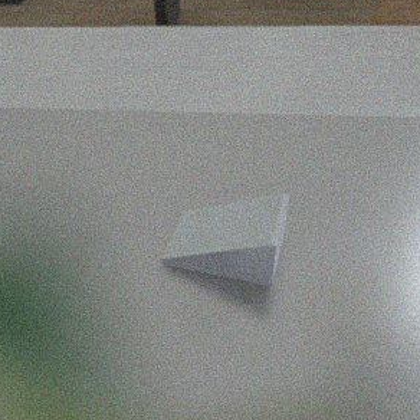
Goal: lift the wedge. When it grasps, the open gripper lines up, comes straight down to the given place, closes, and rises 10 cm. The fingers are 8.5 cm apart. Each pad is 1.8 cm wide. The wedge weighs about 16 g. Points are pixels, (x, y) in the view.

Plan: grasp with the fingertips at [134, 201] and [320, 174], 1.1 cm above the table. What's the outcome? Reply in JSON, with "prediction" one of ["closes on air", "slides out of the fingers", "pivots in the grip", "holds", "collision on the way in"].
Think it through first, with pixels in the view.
Way in: clear.
Between the pads: nothing. They close 0.1 cm to the side of it.
Answer: {"prediction": "closes on air"}
